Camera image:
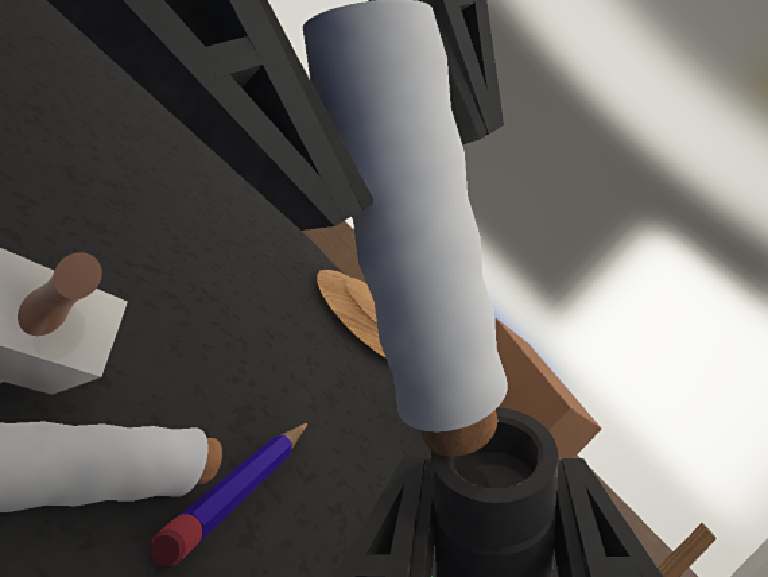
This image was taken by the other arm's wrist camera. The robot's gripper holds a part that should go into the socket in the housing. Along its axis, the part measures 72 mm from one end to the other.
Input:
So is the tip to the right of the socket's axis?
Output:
No
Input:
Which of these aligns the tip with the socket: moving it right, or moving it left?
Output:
Right
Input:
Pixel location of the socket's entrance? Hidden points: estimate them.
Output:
(494, 448)
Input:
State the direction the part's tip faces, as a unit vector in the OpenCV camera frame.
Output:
[0.18, 0.95, 0.25]
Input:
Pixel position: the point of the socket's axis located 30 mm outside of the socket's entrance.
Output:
(494, 295)
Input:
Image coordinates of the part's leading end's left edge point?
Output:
(425, 434)
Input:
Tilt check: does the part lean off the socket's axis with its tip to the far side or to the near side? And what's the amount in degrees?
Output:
0°
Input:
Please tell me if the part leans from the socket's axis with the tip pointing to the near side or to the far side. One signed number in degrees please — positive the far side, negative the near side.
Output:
0
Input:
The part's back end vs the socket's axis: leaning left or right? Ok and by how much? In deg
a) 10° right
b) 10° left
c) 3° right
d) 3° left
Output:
b
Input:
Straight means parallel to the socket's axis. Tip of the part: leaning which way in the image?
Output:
Right
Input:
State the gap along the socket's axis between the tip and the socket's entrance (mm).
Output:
1.3 mm
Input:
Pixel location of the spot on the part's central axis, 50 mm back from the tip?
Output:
(401, 166)
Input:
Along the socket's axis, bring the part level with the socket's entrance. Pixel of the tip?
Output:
(460, 434)
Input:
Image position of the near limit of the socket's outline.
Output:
(496, 484)
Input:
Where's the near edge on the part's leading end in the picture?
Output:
(459, 455)
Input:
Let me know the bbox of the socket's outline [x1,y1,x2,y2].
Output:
[450, 418, 538, 484]
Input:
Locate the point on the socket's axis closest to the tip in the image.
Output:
(494, 442)
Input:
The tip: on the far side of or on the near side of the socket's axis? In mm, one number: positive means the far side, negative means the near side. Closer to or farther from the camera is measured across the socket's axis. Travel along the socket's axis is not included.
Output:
3.5
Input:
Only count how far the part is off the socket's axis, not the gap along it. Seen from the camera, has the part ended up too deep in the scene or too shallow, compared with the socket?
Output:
Too deep
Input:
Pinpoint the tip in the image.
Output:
(460, 429)
